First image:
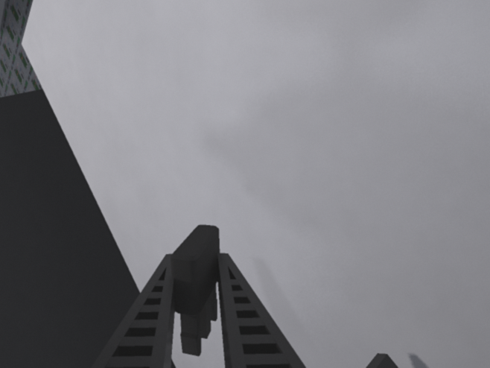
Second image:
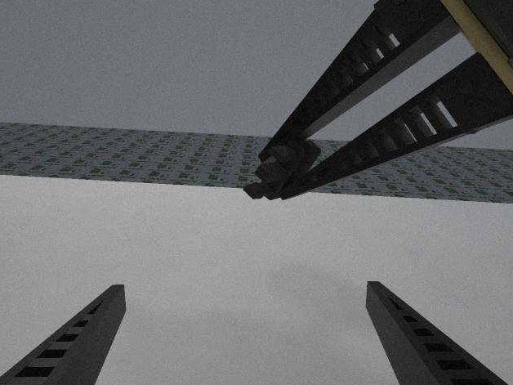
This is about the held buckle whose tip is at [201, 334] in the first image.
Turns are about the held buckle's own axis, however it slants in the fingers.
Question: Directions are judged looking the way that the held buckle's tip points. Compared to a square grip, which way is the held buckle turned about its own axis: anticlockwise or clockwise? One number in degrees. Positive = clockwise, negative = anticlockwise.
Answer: 20
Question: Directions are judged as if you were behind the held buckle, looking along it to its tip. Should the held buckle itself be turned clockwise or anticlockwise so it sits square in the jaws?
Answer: Anticlockwise
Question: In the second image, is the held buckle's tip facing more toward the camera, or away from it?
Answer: Toward
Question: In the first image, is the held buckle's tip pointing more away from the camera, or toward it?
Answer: Away
